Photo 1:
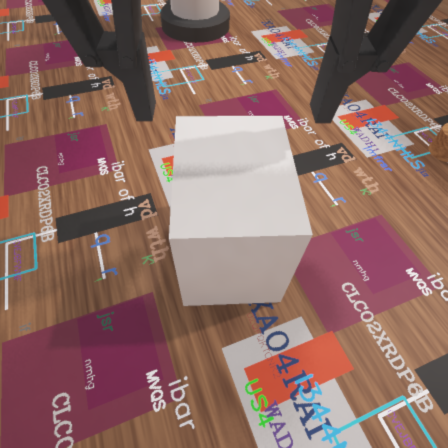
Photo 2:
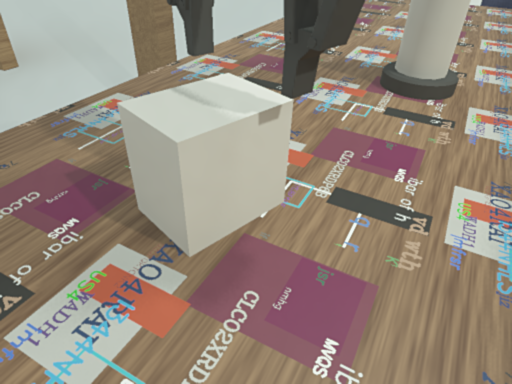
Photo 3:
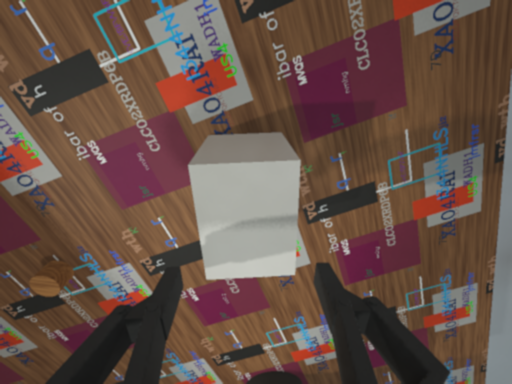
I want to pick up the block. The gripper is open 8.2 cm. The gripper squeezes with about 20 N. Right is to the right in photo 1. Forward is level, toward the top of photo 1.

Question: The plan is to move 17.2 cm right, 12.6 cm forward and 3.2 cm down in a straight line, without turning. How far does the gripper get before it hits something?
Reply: All the way
